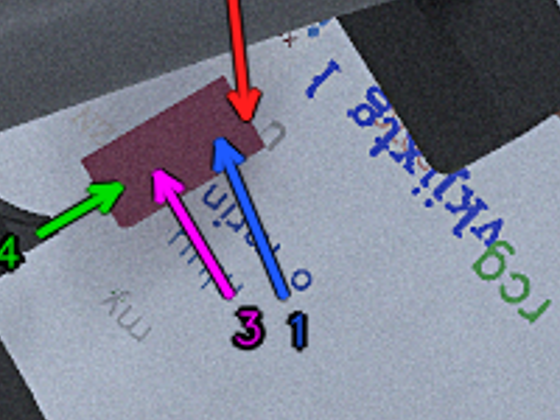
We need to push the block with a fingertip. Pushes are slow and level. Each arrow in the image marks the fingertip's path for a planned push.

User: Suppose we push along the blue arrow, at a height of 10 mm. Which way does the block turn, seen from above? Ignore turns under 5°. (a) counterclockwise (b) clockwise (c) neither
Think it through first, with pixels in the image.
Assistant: The push goes from (283, 294) to (220, 143).
In the image, it goes mostly up.
The center of mass is at (176, 153).
The push's line passes right of the center of mass.
Pushing up, right of the center of mass, turns it counterclockwise.
Answer: a
